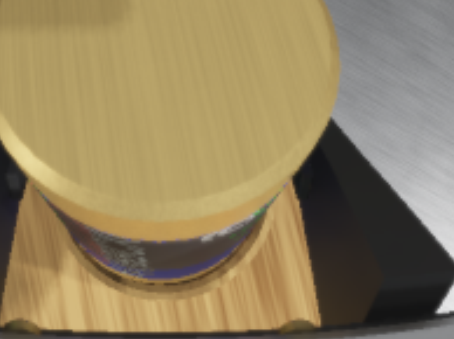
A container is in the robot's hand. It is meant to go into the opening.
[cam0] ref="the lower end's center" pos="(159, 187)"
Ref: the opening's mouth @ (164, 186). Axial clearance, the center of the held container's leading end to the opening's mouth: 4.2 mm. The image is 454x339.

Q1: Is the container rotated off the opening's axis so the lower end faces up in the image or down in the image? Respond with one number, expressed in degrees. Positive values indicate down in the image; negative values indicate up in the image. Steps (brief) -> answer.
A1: Lower end at (159, 187)
50 mm back along its center line: (159, 112)
If it were straight, that would be at (159, 153)
The difference has a component of 41.9 px up in the image
At about 5.22 px/mm, that's 41.9 / 5.22 = 8.0 mm
Its top leans asin(8.0 / 50) = 9° that way, so its lower end points down in the image
=> 9
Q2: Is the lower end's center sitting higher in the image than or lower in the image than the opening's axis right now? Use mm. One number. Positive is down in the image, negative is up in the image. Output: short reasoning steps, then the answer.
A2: Lower end at (159, 187), opening at (164, 186)
Gap along the axis ≈ 4.2 mm
Pushed straight in, it lands at (159, 188)
Its miss has a component of 2.4 px down in the image
Scale that way ≈ 3.5 px/mm
Offset = 2.4 / 3.5 = 0.7 mm
=> 0.7
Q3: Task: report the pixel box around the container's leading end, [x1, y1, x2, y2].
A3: [69, 105, 249, 276]
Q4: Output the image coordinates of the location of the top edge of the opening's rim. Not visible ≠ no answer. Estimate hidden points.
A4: (164, 91)
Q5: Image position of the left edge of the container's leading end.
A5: (70, 186)
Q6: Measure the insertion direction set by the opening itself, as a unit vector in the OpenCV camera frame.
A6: [0.00, 0.26, 0.97]
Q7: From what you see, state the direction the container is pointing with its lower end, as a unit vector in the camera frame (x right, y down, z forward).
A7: [0.00, 0.41, 0.91]
